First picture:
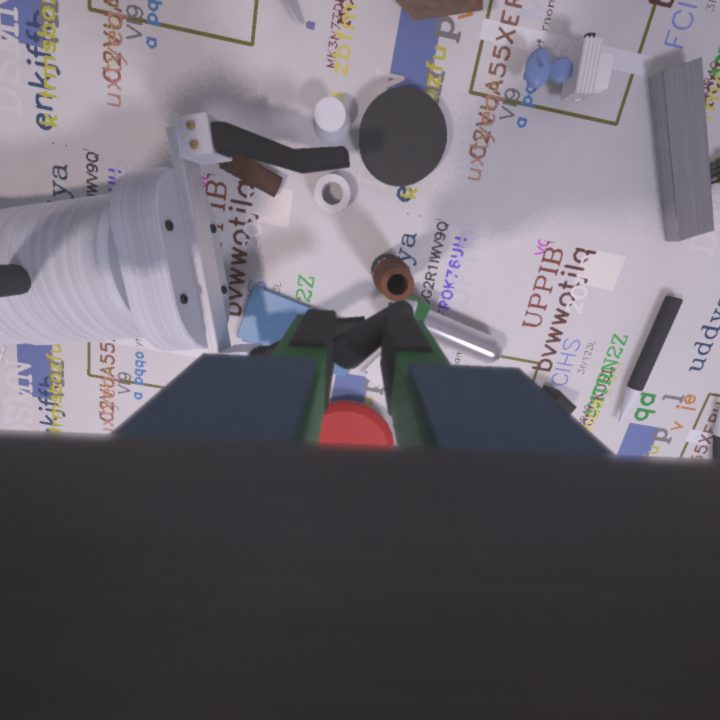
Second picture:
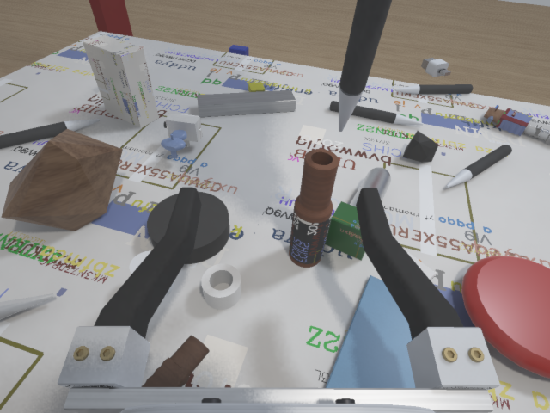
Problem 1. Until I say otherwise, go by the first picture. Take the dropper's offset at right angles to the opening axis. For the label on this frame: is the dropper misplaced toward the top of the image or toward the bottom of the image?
Bottom
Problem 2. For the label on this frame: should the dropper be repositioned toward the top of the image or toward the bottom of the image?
Top
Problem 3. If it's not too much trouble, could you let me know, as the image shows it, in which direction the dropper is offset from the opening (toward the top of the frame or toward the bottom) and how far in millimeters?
Toward the bottom of the frame, 6.9 mm
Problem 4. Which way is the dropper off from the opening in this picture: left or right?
right
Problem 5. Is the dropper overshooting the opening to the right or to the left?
right
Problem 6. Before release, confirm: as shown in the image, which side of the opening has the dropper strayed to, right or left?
Right
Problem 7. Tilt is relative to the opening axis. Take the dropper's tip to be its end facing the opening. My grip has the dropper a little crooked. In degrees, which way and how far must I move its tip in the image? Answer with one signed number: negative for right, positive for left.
19°
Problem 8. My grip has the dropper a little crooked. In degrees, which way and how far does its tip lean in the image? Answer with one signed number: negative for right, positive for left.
-19°
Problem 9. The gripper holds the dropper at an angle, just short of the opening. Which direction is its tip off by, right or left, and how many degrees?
Right, 19 degrees
